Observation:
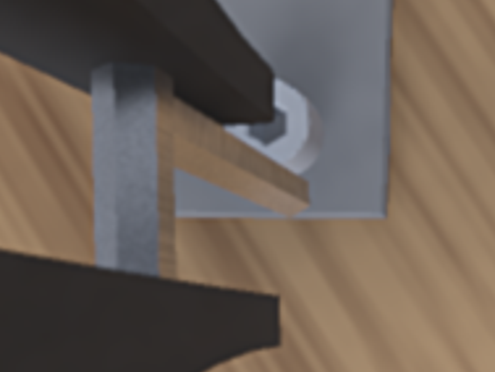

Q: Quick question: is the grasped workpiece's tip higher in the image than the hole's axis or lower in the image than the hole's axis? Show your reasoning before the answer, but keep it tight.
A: Leading end at (290, 195), hole at (266, 122)
Gap along the axis ≈ 15.7 mm
Pushed straight in, it lands at (318, 209)
Its miss has a component of 89.0 px toward the bottom of the picture
Scale that way ≈ 5.67 px/mm
Offset = 89.0 / 5.67 = 15.7 mm
Final answer: lower
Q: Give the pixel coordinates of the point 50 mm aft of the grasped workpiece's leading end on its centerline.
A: (128, 109)
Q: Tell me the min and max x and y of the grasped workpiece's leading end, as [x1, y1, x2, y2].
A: [273, 176, 307, 214]
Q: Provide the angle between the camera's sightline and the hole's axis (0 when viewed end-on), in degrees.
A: 24 degrees
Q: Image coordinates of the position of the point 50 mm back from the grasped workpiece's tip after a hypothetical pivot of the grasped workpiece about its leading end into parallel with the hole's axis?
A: (128, 109)
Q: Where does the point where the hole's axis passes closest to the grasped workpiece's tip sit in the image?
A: (232, 97)
